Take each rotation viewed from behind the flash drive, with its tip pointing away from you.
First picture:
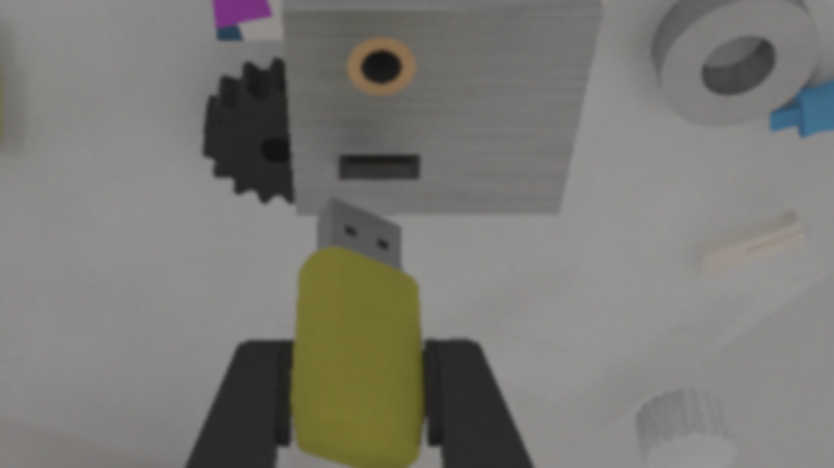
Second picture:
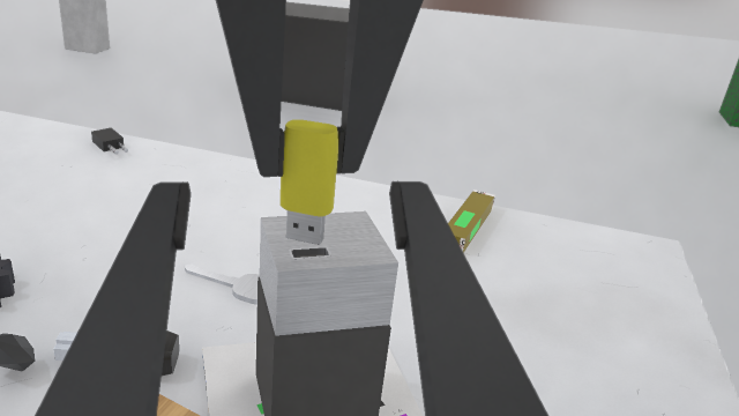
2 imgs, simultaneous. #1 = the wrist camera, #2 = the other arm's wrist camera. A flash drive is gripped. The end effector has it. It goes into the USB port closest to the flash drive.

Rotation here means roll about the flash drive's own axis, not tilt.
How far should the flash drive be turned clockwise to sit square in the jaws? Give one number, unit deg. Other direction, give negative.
-30
